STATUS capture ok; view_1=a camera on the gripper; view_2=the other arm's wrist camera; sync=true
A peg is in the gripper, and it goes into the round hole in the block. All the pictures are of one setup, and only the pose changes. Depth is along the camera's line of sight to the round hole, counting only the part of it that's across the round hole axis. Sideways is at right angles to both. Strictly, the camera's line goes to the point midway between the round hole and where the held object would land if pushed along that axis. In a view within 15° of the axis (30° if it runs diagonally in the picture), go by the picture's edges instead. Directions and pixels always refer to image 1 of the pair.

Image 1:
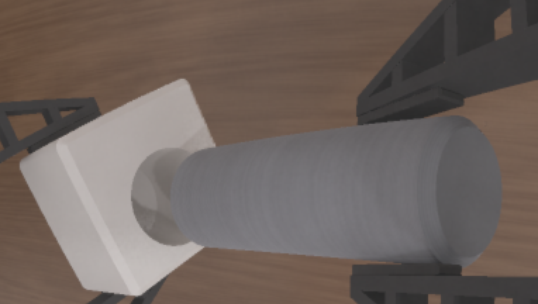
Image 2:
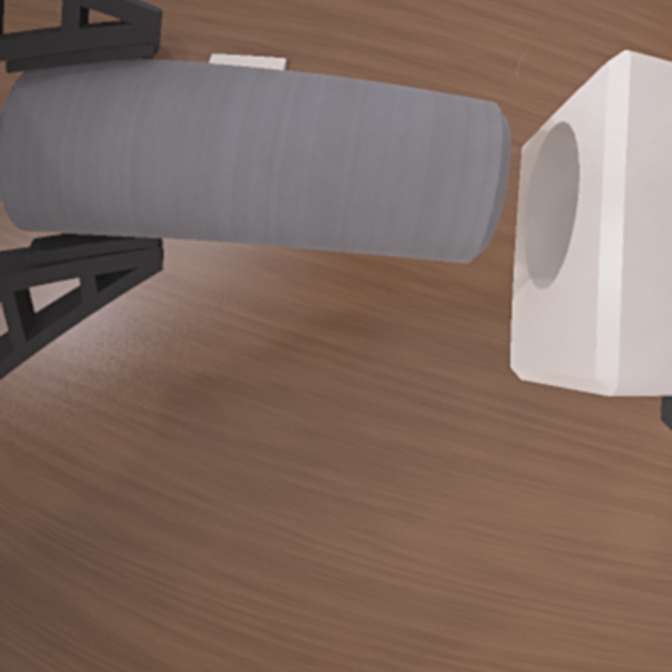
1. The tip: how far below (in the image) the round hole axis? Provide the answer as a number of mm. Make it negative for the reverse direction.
1.6
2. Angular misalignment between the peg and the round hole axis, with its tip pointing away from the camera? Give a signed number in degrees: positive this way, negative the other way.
2.5
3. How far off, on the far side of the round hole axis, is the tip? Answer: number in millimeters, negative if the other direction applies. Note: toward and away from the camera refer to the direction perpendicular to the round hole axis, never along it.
4.8
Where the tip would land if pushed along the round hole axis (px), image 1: [190, 200]

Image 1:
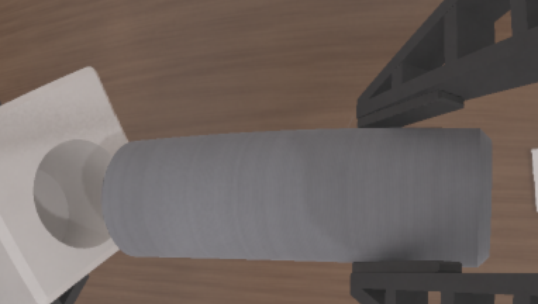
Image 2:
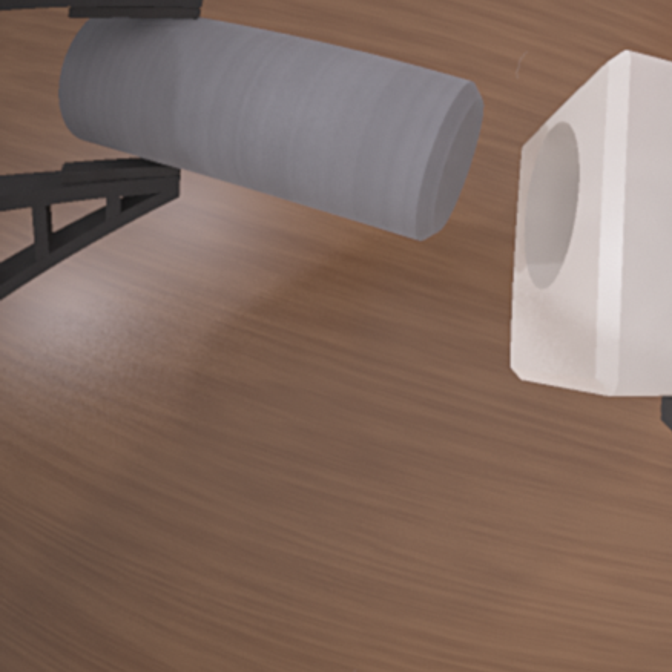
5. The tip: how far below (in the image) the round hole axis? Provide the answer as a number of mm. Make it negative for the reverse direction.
4.6
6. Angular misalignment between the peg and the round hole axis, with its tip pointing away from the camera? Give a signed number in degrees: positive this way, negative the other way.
-18.0
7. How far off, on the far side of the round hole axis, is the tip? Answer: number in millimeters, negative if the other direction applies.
3.2
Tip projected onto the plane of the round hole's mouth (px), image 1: [98, 208]

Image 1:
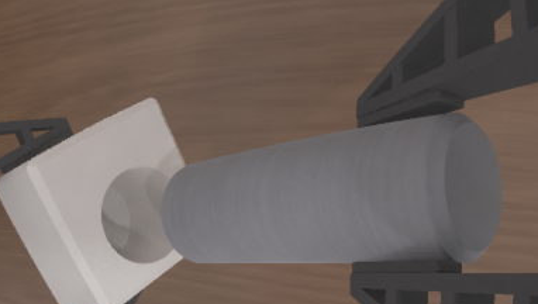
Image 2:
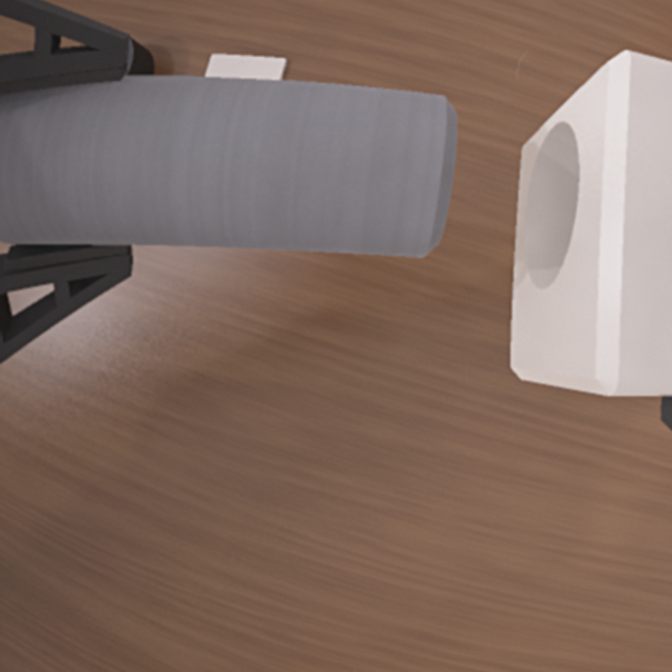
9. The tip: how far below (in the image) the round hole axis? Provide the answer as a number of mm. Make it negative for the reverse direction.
1.5
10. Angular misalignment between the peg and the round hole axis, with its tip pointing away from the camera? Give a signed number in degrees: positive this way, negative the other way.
0.0
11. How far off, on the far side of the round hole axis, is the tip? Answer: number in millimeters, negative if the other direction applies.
6.7
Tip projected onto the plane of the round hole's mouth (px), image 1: [166, 217]

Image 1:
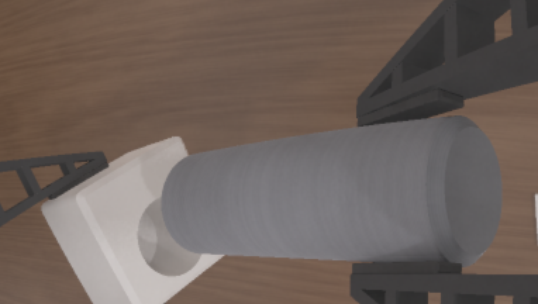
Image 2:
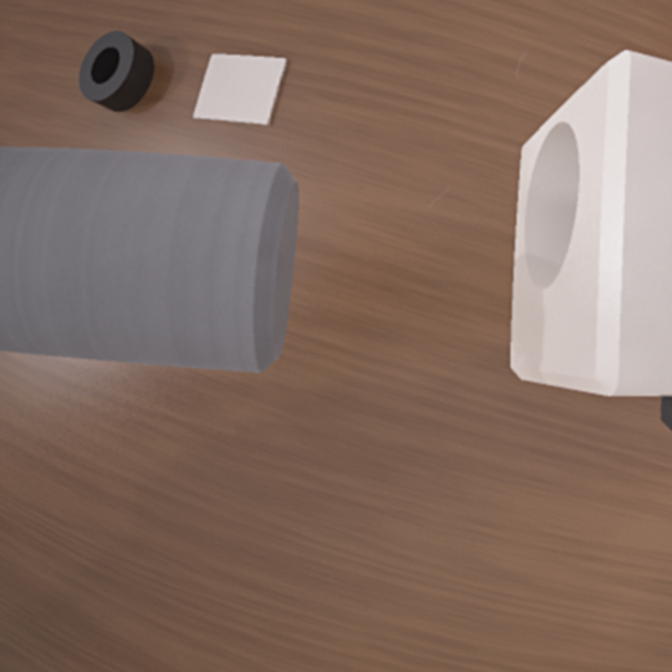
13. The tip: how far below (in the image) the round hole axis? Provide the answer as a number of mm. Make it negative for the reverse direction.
-8.0
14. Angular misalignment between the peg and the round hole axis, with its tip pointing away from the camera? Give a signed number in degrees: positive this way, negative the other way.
-0.2
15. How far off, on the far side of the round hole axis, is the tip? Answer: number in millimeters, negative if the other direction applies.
-14.4
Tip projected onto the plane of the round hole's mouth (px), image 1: [130, 214]

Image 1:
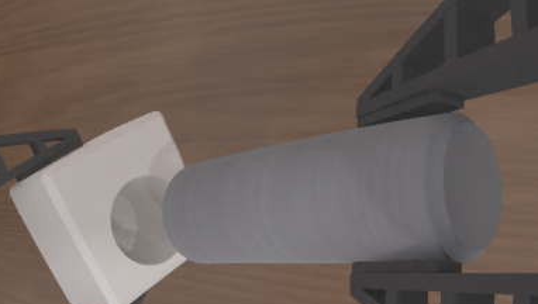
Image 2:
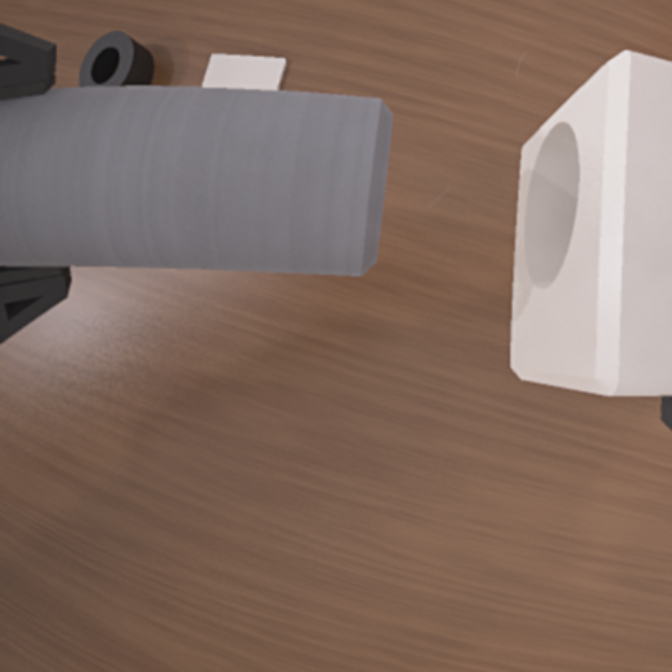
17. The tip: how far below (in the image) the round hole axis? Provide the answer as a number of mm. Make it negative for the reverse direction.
0.0
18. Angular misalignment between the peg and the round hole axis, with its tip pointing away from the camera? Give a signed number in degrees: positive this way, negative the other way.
0.0
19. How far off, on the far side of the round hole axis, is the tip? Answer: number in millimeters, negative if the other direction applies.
0.0
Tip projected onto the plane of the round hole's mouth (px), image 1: [150, 220]
